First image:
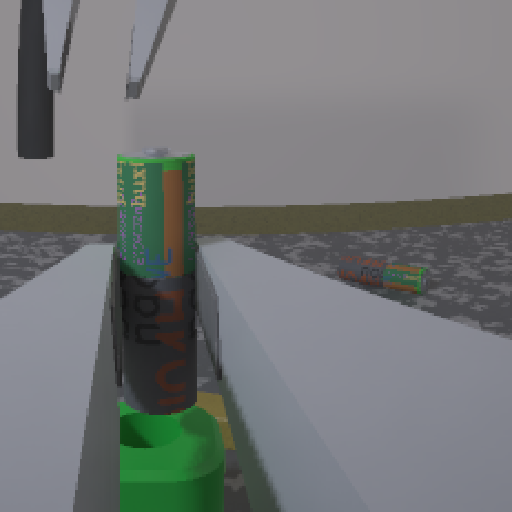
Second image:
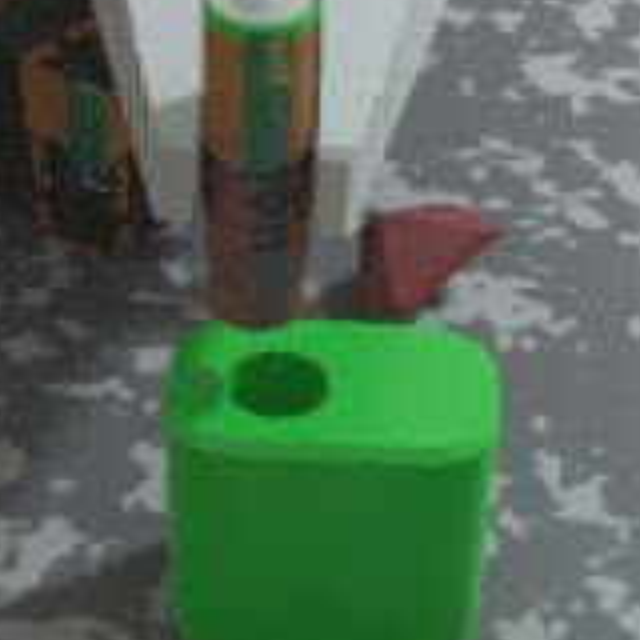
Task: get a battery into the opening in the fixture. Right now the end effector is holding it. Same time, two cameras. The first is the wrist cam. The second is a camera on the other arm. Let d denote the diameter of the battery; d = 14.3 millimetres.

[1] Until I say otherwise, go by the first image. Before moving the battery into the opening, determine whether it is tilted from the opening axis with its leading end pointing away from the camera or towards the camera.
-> towards

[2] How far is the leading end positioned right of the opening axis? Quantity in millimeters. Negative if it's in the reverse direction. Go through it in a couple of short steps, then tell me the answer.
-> Leading end at (160, 400), opening at (144, 429)
Gap along the axis ≈ 10.6 mm
Pushed straight in, it lands at (161, 442)
Its miss has a component of 16.6 px right
Scale that way ≈ 4.87 px/mm
Offset = 16.6 / 4.87 = 3.4 mm
=> +3.4

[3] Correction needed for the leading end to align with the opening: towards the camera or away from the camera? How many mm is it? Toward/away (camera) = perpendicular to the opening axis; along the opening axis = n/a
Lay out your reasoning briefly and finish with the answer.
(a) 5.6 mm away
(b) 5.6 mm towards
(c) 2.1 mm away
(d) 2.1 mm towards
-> The first image: leading end at (160, 400), opening at (144, 429)
The second image: leading end at (256, 301), opening at (277, 384)
Let g be the gap along the axis, d the offset away from the first image's camera, and s the offset to the right in the first image
s ≈ 3.4 mm
In the first image it looks 6.0 mm out along the axis: 0.85 g + 0.53 d - 0.01 s = 6.0
In the second image it looks 11.8 mm out along the axis: 0.77 g - 0.64 d + 0.03 s = 11.8
Solving: g = 10.6 mm, d = -5.6 mm
=> a
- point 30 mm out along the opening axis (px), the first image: (141, 302)
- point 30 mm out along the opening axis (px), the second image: (279, 213)
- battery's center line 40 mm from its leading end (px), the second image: (258, 63)
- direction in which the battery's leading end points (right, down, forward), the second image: [-0.13, 0.70, 0.70]
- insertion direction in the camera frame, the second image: [-0.12, 0.73, 0.67]
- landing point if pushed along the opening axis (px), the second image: (256, 358)

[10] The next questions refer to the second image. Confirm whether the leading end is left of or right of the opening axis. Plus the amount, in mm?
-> left, 3.1 mm
